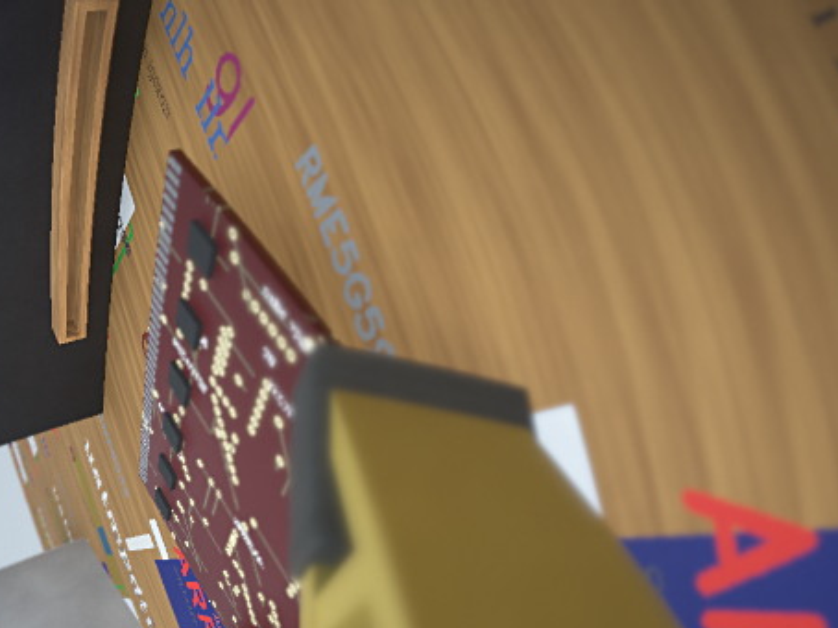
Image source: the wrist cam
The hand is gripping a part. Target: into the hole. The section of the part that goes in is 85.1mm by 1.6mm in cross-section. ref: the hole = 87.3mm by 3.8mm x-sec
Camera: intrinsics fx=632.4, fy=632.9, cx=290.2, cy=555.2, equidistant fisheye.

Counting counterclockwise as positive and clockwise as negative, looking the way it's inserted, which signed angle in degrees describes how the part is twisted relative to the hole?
3°

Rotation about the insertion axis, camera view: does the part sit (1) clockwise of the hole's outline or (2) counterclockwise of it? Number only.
2

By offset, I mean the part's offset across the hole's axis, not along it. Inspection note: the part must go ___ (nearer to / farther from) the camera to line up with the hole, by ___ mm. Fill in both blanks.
Nearer to, 3.2 mm

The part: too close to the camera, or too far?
Too far

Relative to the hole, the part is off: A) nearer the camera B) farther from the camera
B

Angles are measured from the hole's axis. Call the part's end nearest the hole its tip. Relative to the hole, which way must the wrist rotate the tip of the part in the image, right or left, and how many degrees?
Right, 3 degrees

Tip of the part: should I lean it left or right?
Right.

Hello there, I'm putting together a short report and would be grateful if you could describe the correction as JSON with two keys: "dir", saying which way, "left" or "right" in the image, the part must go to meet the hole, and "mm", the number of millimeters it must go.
{"dir": "right", "mm": 1.5}

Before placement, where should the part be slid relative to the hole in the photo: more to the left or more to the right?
It should be slid more to the right.

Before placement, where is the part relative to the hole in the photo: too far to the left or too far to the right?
It's too far to the left.
